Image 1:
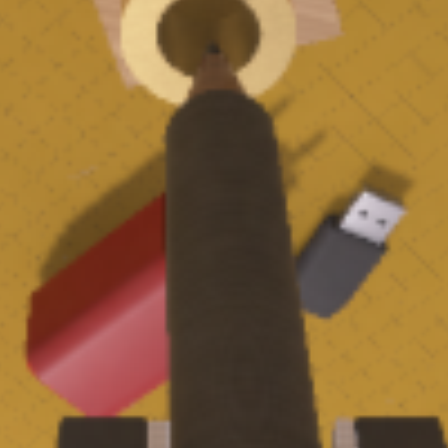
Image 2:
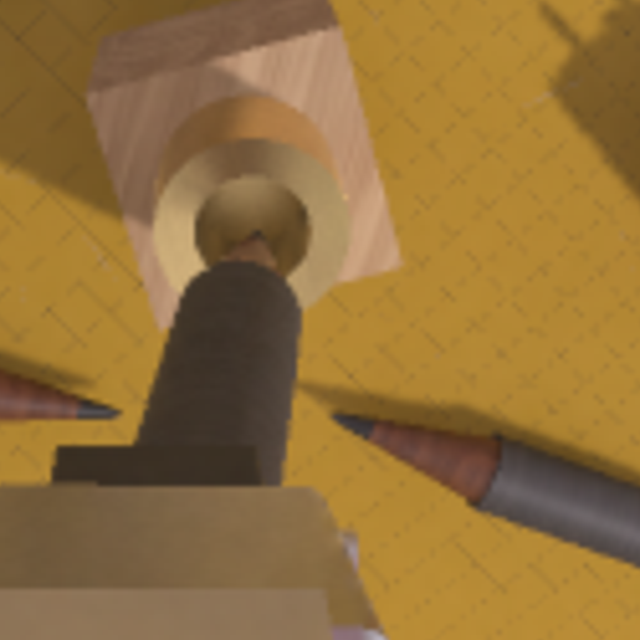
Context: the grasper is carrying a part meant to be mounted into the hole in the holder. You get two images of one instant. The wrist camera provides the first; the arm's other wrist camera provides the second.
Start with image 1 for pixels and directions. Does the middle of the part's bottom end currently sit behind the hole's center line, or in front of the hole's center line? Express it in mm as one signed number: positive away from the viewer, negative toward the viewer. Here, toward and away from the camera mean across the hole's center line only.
+1

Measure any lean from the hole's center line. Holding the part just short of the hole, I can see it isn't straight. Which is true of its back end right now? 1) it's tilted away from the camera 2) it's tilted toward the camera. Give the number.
2

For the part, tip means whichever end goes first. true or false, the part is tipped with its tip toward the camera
false
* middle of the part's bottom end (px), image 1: [212, 46]
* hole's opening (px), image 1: [208, 35]
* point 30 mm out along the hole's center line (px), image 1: [214, 130]
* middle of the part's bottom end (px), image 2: [257, 235]
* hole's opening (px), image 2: [252, 233]
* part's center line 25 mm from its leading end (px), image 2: [244, 293]
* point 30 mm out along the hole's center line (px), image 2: [259, 304]
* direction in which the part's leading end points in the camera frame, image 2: [0.12, -0.40, 0.91]
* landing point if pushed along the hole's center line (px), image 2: [256, 229]
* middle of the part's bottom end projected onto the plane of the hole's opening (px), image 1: [212, 38]
